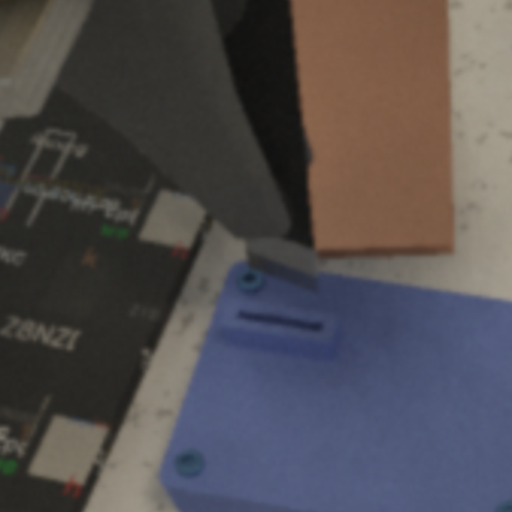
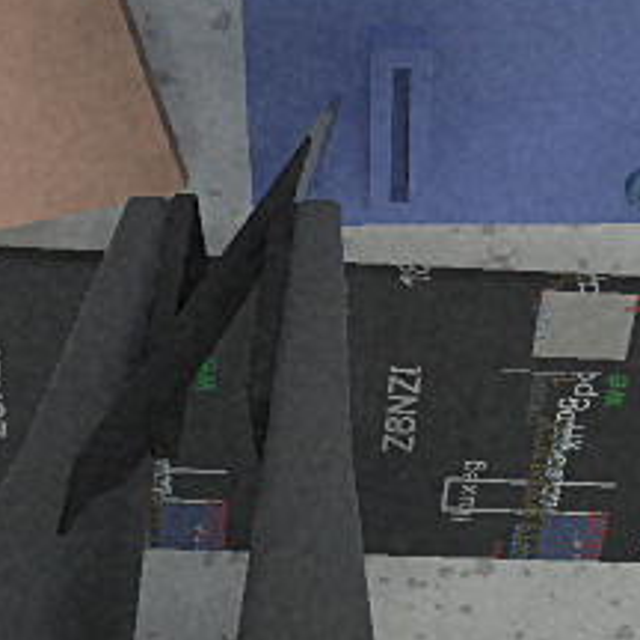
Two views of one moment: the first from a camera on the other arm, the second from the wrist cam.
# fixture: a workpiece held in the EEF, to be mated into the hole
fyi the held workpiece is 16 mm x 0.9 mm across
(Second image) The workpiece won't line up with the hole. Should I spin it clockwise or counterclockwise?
Spin it 17° counterclockwise.

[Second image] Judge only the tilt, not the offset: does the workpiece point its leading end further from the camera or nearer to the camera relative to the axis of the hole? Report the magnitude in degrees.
Further, 1°

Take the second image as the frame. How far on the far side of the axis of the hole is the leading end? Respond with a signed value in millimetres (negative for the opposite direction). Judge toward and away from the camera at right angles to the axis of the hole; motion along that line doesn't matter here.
1.3

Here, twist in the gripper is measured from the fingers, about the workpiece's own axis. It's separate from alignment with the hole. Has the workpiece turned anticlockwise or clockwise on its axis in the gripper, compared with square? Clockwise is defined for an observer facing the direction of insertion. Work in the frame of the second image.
Clockwise

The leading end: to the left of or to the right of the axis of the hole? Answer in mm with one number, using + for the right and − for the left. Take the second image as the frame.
-8.9

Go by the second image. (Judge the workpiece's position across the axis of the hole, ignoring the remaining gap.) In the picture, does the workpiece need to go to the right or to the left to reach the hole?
It needs to go to the right.
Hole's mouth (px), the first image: (279,320)
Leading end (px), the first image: (283,279)
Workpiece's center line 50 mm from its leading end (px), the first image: (253,31)
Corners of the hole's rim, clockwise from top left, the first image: (238,309), (324,322), (321,331), (235,317)
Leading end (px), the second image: (320,153)
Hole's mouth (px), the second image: (400,138)
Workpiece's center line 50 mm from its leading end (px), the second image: (111,459)
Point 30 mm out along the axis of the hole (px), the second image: (411,298)
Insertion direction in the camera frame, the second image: [-0.04, -0.49, 0.87]
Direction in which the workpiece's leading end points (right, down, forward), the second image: [0.25, -0.46, 0.85]
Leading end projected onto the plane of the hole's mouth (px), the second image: (320,149)
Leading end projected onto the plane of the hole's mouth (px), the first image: (284,282)

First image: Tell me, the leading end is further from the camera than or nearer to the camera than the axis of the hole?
Further

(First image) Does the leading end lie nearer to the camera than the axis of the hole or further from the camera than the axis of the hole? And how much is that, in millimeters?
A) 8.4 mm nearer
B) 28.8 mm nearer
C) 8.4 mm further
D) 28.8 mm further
C

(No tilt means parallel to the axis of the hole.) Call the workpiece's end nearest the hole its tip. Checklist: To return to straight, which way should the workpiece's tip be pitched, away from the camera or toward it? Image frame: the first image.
The tip should be pitched 15° away from the camera.

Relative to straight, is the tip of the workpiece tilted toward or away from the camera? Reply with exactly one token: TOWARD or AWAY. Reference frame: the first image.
TOWARD
